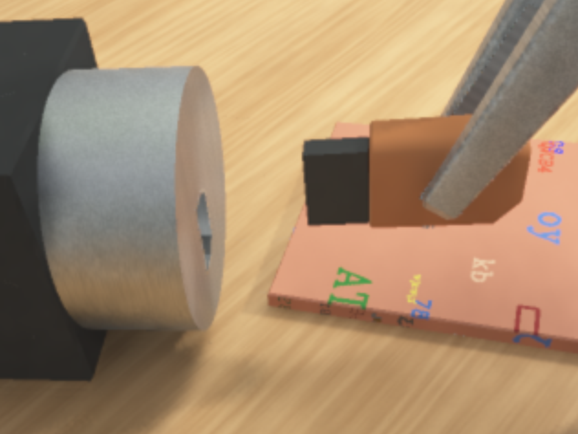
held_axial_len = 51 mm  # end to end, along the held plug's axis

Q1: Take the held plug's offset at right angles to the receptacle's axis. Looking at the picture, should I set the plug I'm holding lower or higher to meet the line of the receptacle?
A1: lower
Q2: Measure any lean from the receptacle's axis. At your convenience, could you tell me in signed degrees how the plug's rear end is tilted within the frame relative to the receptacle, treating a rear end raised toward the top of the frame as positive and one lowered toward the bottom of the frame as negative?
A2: +2°
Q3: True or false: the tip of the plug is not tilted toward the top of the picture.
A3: True
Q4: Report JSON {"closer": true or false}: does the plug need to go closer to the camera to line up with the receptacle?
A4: {"closer": false}
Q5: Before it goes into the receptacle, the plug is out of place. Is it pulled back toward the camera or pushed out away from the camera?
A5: Pulled back
